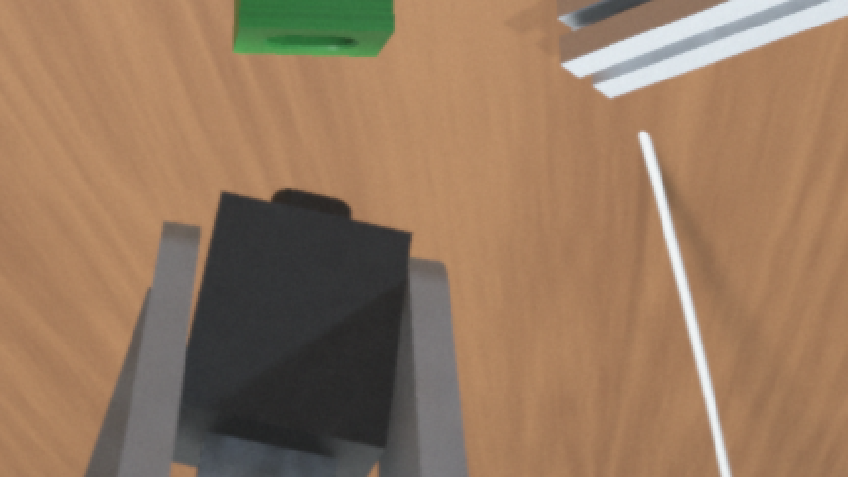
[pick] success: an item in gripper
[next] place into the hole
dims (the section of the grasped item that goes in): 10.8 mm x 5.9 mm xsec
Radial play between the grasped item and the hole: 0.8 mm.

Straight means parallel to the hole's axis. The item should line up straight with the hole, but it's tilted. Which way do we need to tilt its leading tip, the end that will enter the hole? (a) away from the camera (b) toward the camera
b
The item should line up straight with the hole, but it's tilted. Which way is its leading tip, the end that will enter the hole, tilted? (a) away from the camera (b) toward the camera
a
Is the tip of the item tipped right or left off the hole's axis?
Right
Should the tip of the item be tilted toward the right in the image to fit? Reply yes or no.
no
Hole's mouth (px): (310, 43)
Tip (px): (312, 202)
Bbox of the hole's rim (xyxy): [266, 36, 355, 49]
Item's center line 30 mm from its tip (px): (271, 436)
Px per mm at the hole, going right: 7.4
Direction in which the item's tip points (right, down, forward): [0.17, -0.78, 0.60]
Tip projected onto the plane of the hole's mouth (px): (312, 38)
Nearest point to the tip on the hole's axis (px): (310, 205)
